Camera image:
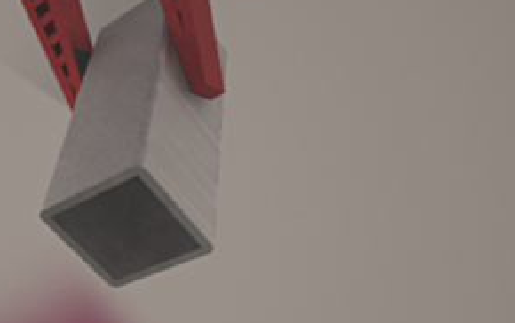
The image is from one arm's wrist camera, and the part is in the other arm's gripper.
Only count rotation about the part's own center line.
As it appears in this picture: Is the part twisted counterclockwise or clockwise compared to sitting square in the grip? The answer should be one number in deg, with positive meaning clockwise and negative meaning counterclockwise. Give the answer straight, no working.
+4
